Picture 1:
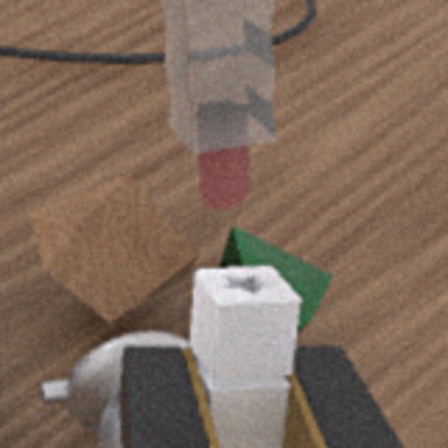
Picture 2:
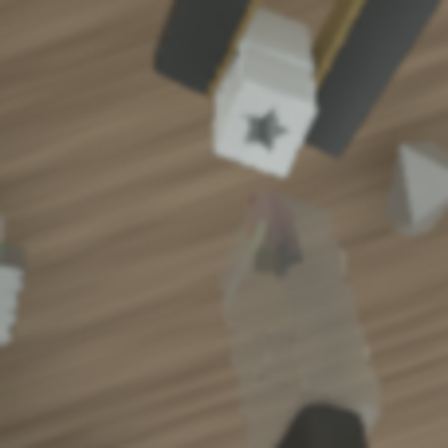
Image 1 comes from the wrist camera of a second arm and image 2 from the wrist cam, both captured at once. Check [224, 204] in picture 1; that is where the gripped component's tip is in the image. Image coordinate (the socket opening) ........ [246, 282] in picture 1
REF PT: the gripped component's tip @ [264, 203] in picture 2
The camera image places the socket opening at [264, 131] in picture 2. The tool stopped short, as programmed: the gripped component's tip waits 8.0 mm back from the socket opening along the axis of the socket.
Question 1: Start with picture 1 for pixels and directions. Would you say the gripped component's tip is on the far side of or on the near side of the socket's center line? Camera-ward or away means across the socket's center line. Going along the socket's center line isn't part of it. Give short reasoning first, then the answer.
Picture 1: tip at [224, 204], socket at [246, 282]
Picture 2: tip at [264, 203], socket at [264, 131]
Let g be the gap along the axis, d the offset away from picture 1's camera, and s the offset to the right in picture 1
s ≈ -3.4 mm
In picture 1 it looks 8.9 mm out along the axis: 0.93 g + 0.38 d + 0.01 s = 8.9
In picture 2 it looks -0.2 mm across the axis (right is positive): -0.68 d - 0.73 s = -0.2
Solving: g = 8.0 mm, d = 3.9 mm
Answer: Far side

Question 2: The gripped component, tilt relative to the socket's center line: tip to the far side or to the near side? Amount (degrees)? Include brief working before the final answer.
If it were straight, the gripped component would be seen about 72° from end-on
It's seen about 70° from end-on
Its tail end leans 72 - 70 = 2° to the near side, so its tip points to the far side
Answer: Far side, 2°

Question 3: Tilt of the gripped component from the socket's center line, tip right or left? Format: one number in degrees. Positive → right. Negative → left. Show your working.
Tip at [224, 204]
20 mm back along its center line: [216, 32]
If it were straight, that would be at [239, 30]
The difference has a component of 22.6 px left
At about 9.3 px/mm, that's 22.6 / 9.3 = 2.4 mm
Its tail end leans asin(2.4 / 20) = 7° that way, so its tip points right
Answer: 7

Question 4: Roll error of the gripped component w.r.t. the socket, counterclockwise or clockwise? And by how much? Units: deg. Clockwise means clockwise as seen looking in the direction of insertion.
Clockwise, 2°
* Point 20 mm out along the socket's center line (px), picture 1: [263, 113]
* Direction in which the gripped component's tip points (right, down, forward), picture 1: [0.14, 0.89, 0.43]
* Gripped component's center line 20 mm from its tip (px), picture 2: [286, 304]
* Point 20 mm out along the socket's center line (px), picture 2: [266, 217]
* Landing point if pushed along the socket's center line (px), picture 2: [263, 169]
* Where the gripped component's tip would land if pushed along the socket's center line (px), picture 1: [218, 268]

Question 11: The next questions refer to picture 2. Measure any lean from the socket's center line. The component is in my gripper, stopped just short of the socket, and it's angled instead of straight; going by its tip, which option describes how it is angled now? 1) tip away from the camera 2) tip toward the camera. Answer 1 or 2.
2

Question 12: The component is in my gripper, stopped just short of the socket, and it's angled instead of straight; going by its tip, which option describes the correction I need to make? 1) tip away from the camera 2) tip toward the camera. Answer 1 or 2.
1

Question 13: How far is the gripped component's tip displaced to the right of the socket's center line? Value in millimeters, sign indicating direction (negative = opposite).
-0.2
